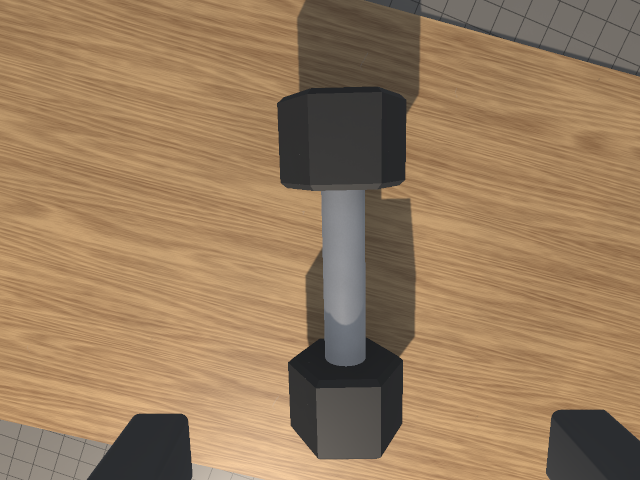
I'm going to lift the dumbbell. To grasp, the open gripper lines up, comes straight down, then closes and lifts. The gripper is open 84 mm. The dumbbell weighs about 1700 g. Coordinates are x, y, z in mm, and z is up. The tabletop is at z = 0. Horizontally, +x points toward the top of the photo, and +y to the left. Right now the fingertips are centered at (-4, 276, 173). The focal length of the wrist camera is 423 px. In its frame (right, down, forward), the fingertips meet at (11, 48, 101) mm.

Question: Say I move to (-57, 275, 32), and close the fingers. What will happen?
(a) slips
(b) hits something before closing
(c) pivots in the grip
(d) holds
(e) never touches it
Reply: a

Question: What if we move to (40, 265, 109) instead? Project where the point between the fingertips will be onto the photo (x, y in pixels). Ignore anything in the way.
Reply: (383, 220)

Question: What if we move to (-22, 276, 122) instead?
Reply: (352, 394)
